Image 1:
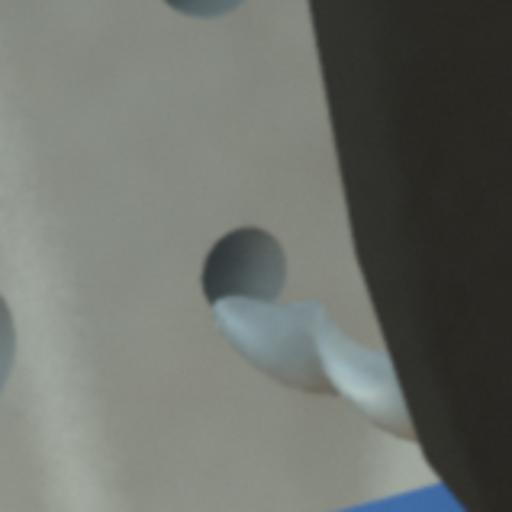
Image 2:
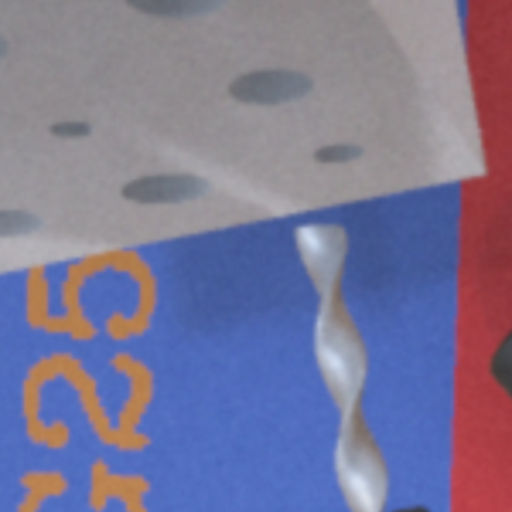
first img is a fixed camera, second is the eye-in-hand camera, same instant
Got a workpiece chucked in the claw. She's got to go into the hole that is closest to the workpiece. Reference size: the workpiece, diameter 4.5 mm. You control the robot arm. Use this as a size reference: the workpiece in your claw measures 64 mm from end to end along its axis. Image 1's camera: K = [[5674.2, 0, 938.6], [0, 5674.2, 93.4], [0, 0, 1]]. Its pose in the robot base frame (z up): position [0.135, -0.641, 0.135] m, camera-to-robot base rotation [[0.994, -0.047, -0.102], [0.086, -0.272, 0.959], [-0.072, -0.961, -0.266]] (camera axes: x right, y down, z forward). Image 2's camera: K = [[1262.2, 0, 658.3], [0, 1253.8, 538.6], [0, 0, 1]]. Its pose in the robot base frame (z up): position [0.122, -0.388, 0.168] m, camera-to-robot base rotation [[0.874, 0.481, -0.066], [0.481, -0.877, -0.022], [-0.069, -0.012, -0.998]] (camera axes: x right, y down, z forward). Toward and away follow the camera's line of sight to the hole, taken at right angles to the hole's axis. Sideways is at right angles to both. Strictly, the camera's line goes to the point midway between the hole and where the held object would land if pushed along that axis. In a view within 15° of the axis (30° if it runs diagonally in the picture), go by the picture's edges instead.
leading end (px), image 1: (250, 319)
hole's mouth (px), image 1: (244, 273)
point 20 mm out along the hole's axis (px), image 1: (439, 360)
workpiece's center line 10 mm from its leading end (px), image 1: (346, 362)
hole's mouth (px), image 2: (338, 153)
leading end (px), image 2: (319, 228)
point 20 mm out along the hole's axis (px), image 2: (376, 363)
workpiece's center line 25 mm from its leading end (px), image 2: (365, 490)
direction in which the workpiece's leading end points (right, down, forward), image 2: [-0.18, -0.98, 0.03]
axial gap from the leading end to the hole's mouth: 6.5 mm
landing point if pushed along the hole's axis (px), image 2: (307, 161)
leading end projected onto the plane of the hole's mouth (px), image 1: (189, 291)

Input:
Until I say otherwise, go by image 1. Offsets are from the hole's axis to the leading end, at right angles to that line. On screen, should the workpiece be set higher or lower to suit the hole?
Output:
higher

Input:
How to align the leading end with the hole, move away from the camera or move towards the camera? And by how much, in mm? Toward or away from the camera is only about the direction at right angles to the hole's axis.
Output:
away, 2.4 mm

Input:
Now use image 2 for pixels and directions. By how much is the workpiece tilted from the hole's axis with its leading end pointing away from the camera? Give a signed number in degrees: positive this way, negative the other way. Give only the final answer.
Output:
0.4

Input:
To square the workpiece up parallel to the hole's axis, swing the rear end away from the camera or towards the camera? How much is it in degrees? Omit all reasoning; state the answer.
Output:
away, 0.4 degrees

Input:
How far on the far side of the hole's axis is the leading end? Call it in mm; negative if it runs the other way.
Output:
1.0

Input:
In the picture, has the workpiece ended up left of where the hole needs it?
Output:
Yes

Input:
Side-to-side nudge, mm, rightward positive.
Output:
2.9 mm
